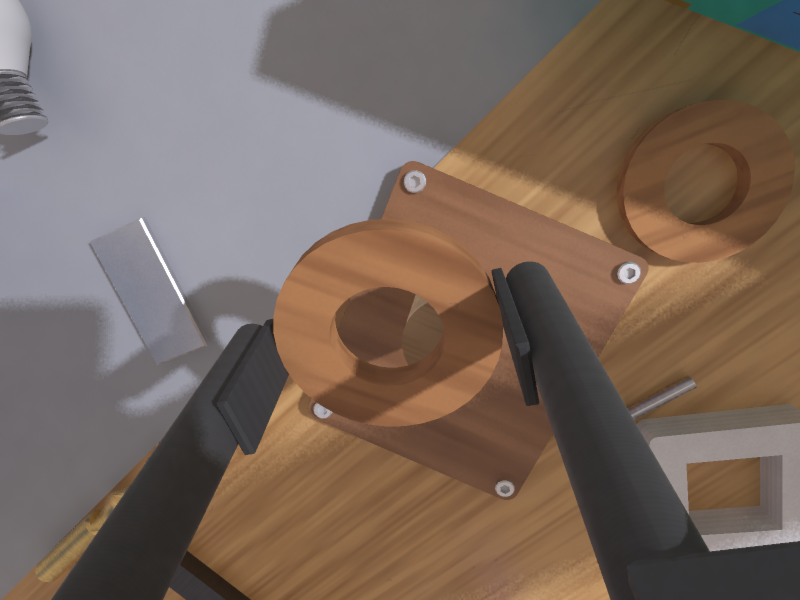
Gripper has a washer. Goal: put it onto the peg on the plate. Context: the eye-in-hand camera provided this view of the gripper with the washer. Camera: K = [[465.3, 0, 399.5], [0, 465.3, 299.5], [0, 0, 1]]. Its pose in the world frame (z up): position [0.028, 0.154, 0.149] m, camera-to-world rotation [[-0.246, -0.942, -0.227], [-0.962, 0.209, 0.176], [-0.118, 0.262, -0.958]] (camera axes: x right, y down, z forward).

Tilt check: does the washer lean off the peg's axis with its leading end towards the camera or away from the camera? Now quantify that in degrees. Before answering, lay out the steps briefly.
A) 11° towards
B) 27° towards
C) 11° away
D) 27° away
Leading end at (389, 322)
10 mm back along its center line: (385, 349)
If it were straight, that would be at (381, 339)
The difference has a component of 9.7 px away from the camera
At about 5.06 px/mm, that's 9.7 / 5.06 = 1.9 mm
Its tail end leans asin(1.9 / 10) = 11° that way, so its leading end points towards the camera
Answer: A
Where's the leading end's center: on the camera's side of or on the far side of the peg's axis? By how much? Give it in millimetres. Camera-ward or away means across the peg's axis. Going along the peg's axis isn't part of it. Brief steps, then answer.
Leading end at (389, 322), peg at (449, 344)
Gap along the axis ≈ 8.6 mm
Pushed straight on, it lands at (394, 310)
Its miss has a component of 20.3 px towards the camera
Scale that way ≈ 4.26 px/mm
Offset = 20.3 / 4.26 = 4.8 mm
Answer: Camera's side, 4.8 mm
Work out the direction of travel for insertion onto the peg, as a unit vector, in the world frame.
[0.00, 0.00, -1.00]
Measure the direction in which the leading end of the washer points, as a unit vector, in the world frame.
[0.22, 0.01, -0.98]
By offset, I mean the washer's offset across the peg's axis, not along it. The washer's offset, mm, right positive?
-13.4 mm
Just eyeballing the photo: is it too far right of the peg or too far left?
It's too far left.
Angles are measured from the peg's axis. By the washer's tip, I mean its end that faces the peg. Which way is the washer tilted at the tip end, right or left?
Left
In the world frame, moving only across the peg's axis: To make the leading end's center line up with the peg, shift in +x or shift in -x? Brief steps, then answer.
Move right ≈ 13.4 mm, along [-0.43, -0.90, 0.00]
Move away from the camera ≈ 4.8 mm, along [-0.90, 0.43, 0.00]
x: 13.4 × -0.43 + 4.8 × -0.9 = -10.1 mm
Answer: -x
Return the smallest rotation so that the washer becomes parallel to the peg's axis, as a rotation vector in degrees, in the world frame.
[-1, 13, 0]
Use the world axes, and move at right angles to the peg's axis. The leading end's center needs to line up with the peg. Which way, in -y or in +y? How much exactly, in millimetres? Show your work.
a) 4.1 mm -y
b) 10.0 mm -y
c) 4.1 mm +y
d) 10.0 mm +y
Move right ≈ 13.4 mm, along [-0.43, -0.90, 0.00]
Move away from the camera ≈ 4.8 mm, along [-0.90, 0.43, 0.00]
y: 13.4 × -0.9 + 4.8 × 0.43 = -10.0 mm
Answer: b
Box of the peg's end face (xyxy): [401, 298, 497, 387]
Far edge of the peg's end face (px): (438, 386)
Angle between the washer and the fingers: 0°
